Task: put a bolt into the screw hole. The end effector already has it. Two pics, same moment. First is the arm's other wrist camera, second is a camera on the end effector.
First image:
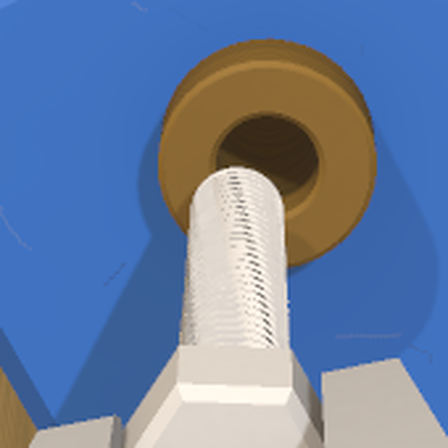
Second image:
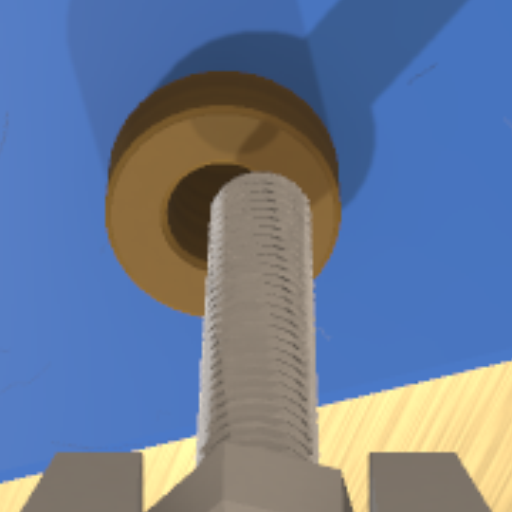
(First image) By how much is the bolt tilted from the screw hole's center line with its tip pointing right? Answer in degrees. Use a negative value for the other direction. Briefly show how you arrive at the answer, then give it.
Tip at (237, 210)
30 mm back along its center line: (232, 407)
If it were straight, that would be at (228, 408)
The difference has a component of 4.6 px right
At about 19.93 px/mm, that's 4.6 / 19.93 = 0.2 mm
Its back end leans asin(0.2 / 30) = 0° that way
Final answer: 0
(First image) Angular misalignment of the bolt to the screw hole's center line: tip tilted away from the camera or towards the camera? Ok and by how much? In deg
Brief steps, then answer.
Tip at (237, 210)
30 mm back along its center line: (232, 407)
If it were straight, that would be at (228, 408)
The difference has a component of 0.2 px towards the camera
At about 18.71 px/mm, that's 0.2 / 18.71 = 0.0 mm
Its back end leans asin(0.0 / 30) = 0° that way
Final answer: 0°
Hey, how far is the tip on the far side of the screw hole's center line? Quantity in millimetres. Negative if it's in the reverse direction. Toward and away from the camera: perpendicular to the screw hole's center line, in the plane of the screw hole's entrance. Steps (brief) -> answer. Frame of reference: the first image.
The first image: tip at (237, 210), screw hole at (267, 168)
The second image: tip at (260, 215), screw hole at (222, 216)
Let g be the gap along the axis, d the offset away from the first image's camera, and s the offset to the right in the first image
s ≈ -1.8 mm
In the first image it looks 2.7 mm out along the axis: 0.31 g + 0.95 d + 0.02 s = 2.7
In the second image it looks -0.1 mm out along the axis: 0.44 g - 0.88 d - 0.19 s = -0.1
Solving: g = 2.9 mm, d = 1.9 mm
Final answer: 1.9
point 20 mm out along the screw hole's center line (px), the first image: (266, 281)
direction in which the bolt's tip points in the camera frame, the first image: [0.01, -0.19, 0.98]
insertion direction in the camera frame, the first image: [0.02, -0.19, 0.98]
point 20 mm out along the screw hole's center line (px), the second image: (217, 389)
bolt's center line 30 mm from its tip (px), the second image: (256, 501)
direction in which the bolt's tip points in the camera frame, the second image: [0.01, -0.32, 0.95]
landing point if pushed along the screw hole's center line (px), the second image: (260, 194)
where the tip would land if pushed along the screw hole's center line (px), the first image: (237, 196)
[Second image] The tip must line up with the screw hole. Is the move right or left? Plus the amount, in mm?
left, 2.2 mm
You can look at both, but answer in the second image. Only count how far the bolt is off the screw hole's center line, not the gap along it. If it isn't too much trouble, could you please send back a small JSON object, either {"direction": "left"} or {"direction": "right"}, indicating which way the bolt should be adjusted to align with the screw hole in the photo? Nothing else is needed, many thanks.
{"direction": "left"}
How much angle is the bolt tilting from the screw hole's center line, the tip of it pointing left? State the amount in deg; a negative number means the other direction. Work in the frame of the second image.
0
